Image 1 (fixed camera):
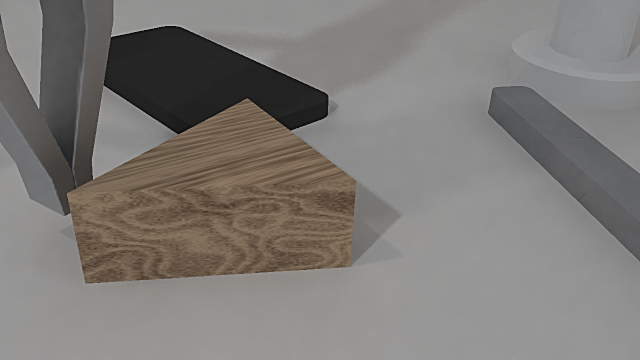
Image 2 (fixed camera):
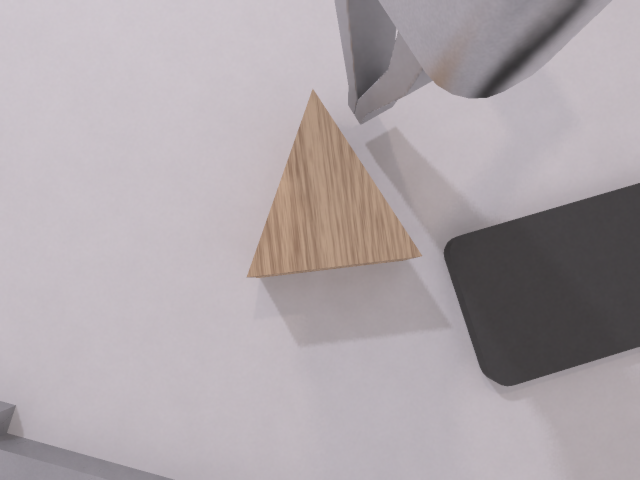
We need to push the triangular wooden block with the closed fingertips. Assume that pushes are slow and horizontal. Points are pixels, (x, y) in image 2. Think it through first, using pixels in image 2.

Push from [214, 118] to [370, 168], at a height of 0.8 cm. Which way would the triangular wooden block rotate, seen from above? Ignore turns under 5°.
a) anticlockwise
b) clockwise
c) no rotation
Center of mass: [326, 212]
Looking along the push, its line passes 3.1 cm left of the center of mass.
Pushing on the left turns it clockwise.
Answer: b
